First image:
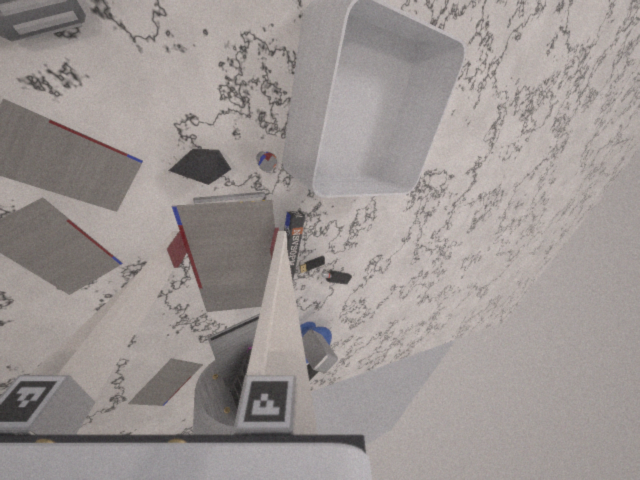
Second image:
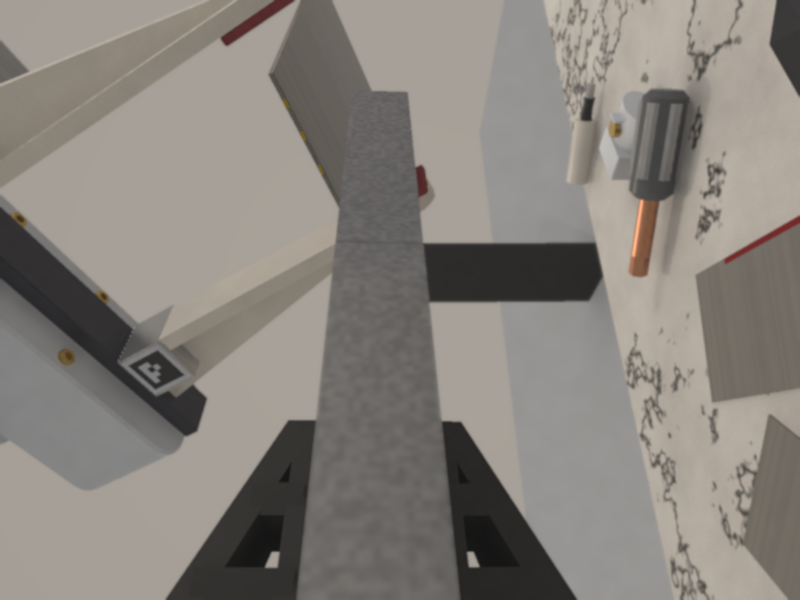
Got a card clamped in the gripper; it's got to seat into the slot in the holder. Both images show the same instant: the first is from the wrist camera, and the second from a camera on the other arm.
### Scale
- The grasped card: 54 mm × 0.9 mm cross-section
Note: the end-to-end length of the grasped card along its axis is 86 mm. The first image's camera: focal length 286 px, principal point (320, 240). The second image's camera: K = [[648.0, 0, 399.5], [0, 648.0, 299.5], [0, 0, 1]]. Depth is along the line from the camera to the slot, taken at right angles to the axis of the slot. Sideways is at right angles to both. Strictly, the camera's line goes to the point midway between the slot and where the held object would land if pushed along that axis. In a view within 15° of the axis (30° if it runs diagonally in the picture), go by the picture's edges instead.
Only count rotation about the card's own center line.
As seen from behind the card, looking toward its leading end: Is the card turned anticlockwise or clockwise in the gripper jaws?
Anticlockwise
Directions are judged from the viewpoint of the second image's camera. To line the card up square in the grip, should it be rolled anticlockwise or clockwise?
Anticlockwise
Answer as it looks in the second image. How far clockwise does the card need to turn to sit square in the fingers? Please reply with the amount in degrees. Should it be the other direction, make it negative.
-8
